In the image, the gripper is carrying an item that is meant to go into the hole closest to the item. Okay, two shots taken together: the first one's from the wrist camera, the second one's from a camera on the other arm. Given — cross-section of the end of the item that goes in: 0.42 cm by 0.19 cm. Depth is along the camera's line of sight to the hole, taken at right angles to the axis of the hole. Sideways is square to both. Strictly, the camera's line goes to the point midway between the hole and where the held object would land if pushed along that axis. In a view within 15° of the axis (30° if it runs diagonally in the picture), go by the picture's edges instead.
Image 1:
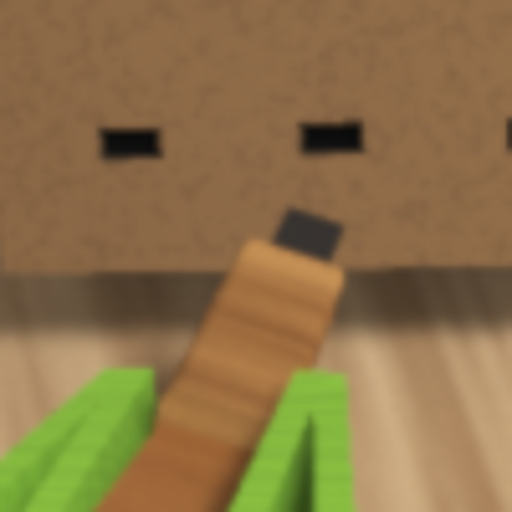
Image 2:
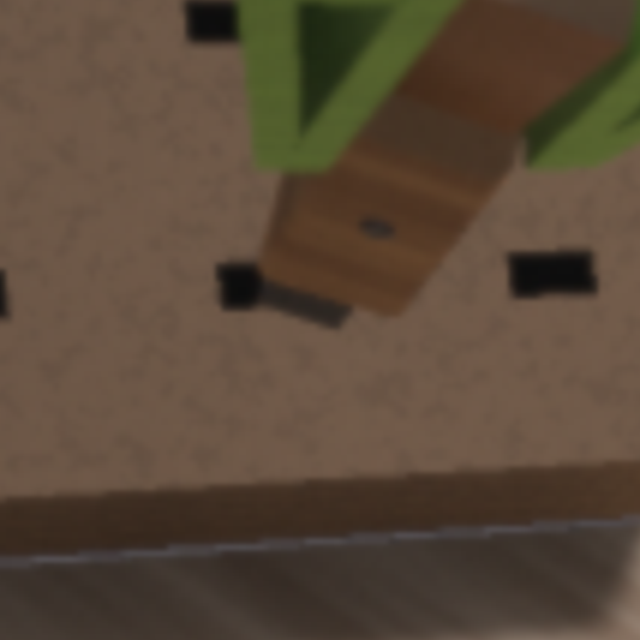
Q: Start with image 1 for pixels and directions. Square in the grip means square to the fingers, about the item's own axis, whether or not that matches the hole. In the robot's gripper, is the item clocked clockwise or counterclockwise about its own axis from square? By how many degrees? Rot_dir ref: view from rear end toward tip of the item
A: Clockwise, 20 degrees
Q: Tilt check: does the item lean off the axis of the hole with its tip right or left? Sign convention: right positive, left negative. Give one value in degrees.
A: 0
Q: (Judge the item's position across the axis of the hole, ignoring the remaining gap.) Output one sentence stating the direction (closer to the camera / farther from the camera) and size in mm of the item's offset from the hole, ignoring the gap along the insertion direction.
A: The item is 2.9 mm farther from the camera.
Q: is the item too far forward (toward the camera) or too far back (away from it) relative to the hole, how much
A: too far back, 2.9 mm
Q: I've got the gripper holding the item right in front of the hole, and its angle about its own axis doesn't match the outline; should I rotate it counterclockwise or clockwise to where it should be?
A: Rotate it 21° counterclockwise.
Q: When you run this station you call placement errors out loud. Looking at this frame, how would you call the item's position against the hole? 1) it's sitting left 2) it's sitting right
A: 2
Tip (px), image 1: (313, 226)
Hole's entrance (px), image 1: (331, 138)
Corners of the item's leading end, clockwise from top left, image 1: (289, 205), (345, 224), (337, 247), (282, 228)
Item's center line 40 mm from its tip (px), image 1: (194, 495)
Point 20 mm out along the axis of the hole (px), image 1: (284, 235)
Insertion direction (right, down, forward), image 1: [0.00, -0.41, 0.91]
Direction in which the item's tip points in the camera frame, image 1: [0.00, -0.41, 0.91]
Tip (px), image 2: (301, 301)
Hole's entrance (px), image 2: (264, 284)
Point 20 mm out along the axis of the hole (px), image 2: (328, 177)
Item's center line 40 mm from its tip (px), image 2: (466, 46)
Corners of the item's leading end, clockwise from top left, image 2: (265, 270), (346, 297), (337, 332), (256, 305)
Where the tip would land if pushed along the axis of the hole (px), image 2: (272, 346)
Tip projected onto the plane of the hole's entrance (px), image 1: (334, 180)
